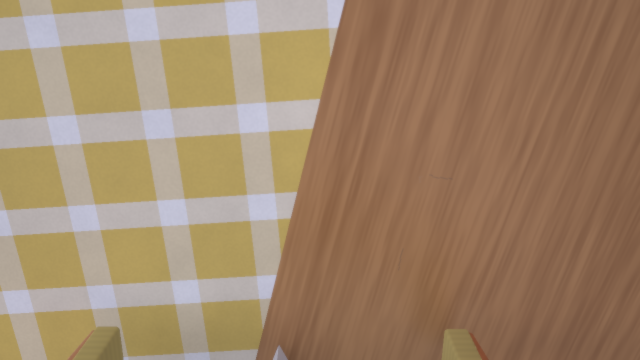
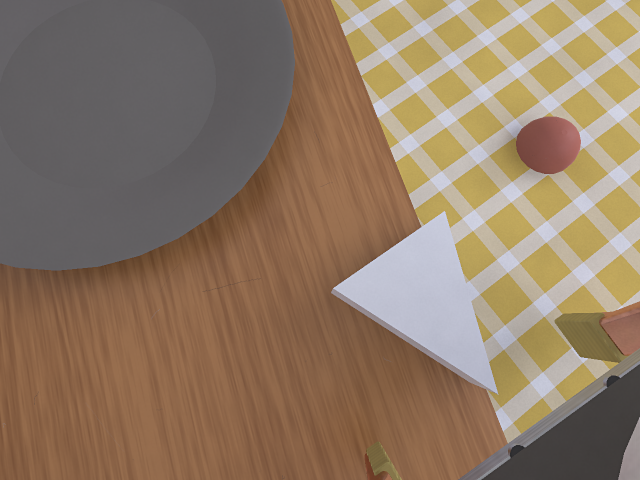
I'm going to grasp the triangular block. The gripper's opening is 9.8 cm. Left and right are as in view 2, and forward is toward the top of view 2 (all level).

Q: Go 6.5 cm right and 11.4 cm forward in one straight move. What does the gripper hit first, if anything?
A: The triangular block
